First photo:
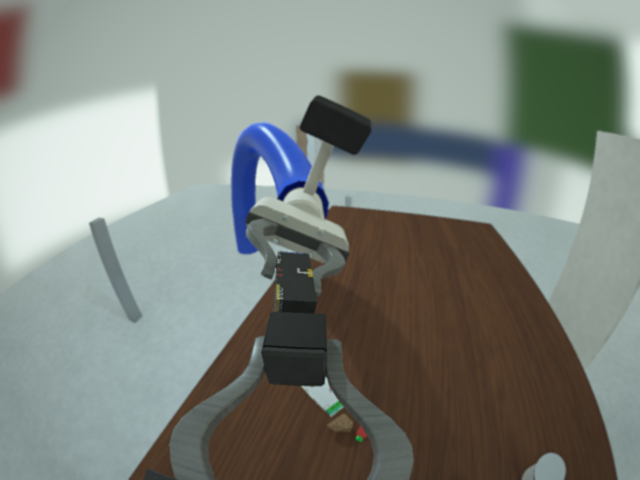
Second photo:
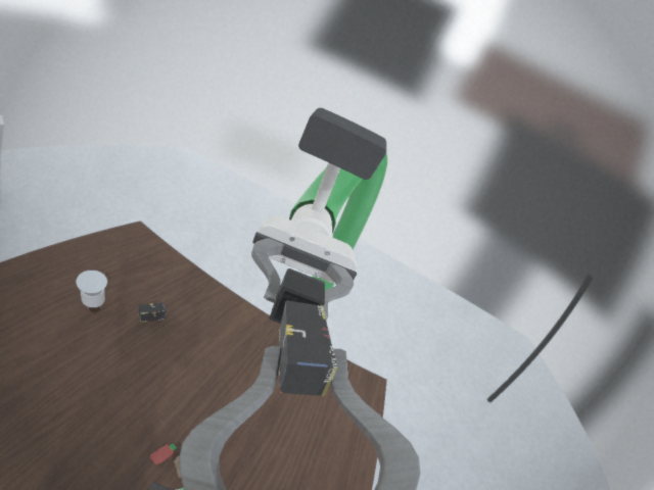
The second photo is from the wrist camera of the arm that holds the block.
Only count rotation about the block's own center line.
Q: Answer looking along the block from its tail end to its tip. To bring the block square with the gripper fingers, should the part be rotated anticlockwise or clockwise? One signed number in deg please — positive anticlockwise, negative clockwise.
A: 14.4
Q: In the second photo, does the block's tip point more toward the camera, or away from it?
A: away
